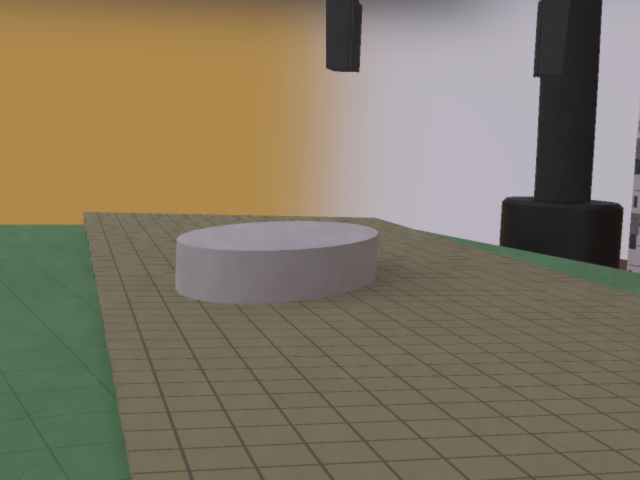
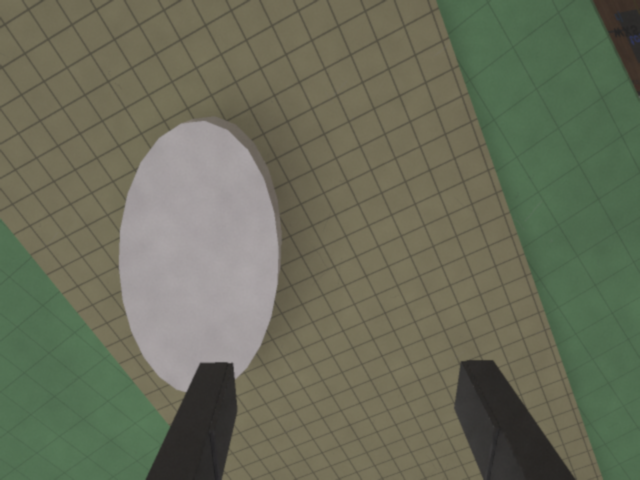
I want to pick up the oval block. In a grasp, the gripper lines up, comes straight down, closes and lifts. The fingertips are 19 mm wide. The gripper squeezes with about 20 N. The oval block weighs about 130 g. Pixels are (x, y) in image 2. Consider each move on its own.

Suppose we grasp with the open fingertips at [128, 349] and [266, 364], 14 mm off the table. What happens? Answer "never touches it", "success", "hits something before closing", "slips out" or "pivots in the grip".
success

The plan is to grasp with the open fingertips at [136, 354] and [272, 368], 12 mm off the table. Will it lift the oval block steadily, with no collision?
Yes

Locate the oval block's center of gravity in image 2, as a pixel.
[203, 266]
